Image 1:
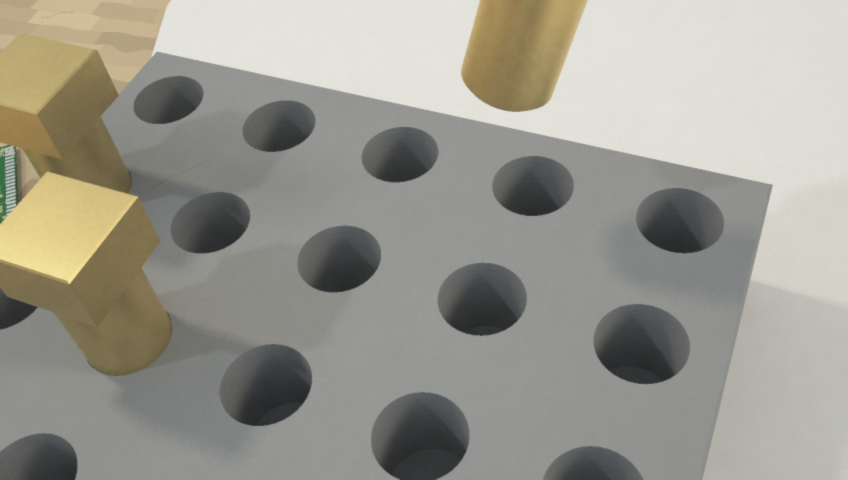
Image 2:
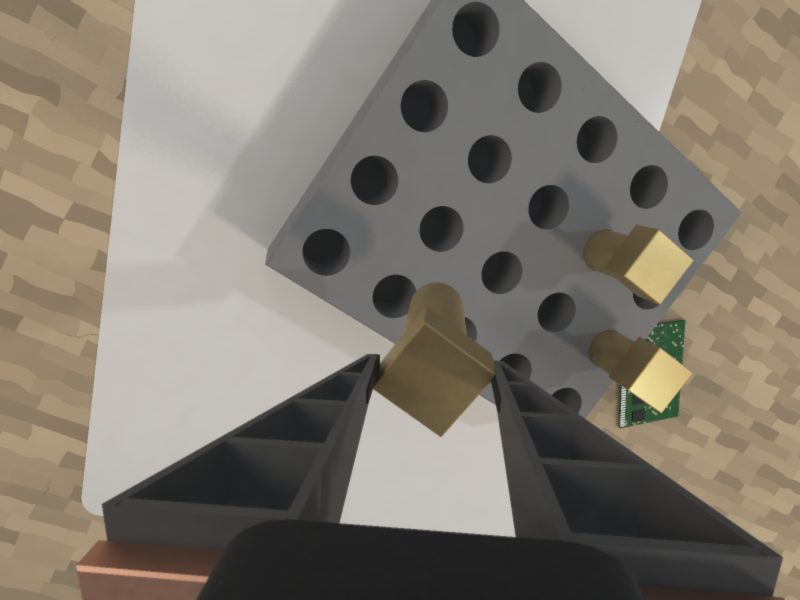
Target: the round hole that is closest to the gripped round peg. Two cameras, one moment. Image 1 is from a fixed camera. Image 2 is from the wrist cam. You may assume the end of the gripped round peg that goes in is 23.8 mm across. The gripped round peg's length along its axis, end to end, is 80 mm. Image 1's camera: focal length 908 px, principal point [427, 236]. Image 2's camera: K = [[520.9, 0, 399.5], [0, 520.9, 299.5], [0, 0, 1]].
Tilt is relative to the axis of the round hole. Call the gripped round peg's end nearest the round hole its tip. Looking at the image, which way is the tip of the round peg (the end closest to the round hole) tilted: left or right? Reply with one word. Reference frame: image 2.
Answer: right
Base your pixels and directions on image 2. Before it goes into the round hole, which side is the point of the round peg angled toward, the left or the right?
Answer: It's angled toward the right.
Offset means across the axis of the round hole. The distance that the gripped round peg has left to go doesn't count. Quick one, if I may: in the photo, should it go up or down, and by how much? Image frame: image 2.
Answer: Down, 7 mm
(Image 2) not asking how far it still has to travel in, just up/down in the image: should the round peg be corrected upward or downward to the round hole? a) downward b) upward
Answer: a
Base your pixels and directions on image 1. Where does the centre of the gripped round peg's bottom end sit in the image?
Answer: [505, 86]
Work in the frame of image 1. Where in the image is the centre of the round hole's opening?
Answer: [532, 185]
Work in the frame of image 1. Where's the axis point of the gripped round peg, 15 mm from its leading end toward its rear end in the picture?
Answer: [521, 36]
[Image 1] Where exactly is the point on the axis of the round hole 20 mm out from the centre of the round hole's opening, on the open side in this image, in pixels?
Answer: [532, 136]
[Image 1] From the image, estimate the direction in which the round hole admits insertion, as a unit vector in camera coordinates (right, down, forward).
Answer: [0.09, 0.63, 0.77]
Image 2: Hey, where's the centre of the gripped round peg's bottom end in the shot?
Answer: [436, 307]
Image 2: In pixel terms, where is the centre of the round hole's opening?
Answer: [394, 296]
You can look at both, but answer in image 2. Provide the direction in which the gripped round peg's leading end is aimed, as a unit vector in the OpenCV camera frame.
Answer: [0.08, -0.27, 0.96]
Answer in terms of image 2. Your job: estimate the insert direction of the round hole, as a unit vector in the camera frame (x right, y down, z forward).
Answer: [-0.21, -0.26, 0.94]
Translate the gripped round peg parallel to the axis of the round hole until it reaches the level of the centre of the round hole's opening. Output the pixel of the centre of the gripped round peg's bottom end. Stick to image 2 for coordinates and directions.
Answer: [411, 282]
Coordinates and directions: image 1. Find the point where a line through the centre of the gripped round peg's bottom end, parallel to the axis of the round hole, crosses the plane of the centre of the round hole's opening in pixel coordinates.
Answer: [509, 209]
